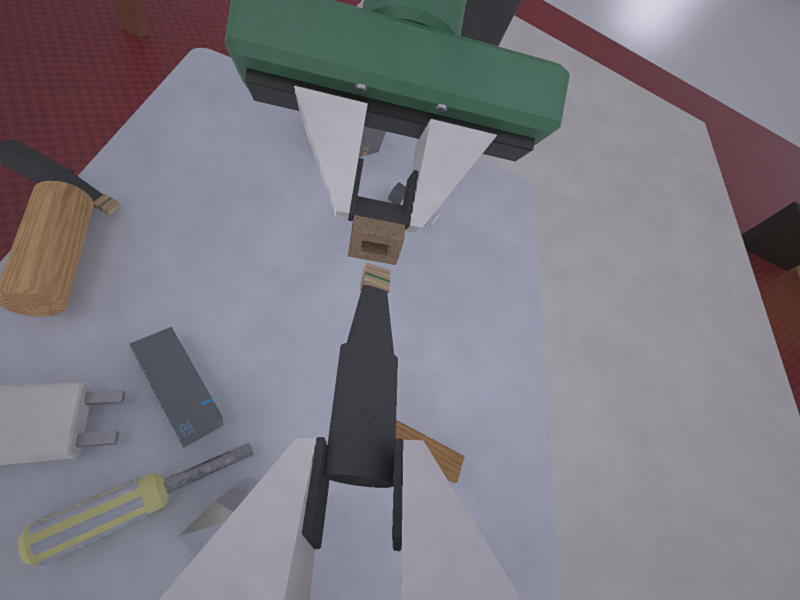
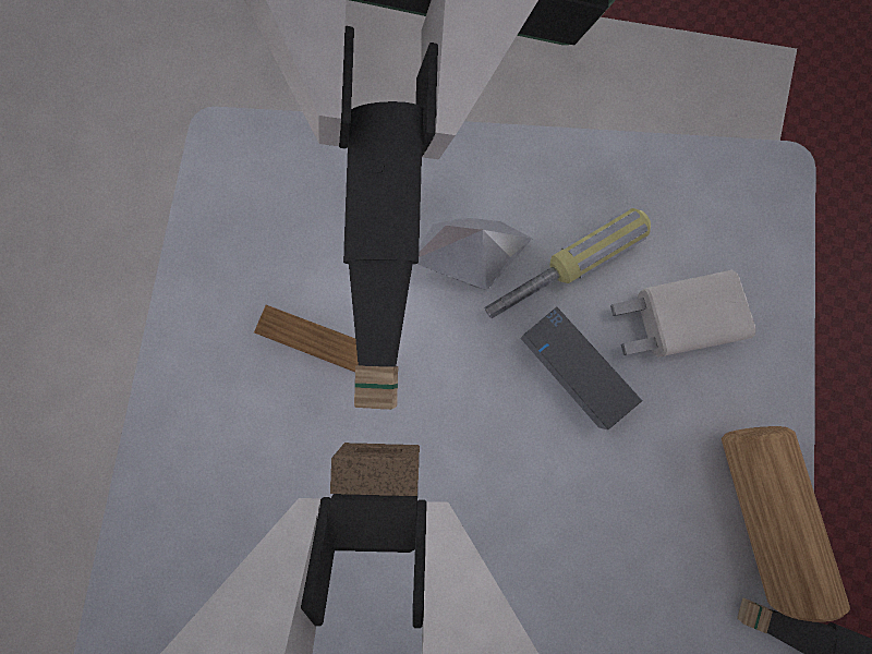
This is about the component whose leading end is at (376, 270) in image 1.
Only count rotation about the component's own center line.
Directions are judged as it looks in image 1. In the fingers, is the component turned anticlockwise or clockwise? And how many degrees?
clockwise, 26 degrees
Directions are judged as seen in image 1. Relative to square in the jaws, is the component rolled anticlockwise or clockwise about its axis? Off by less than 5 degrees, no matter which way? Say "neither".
clockwise
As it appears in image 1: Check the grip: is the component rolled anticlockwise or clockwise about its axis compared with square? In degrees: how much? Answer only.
clockwise, 26 degrees
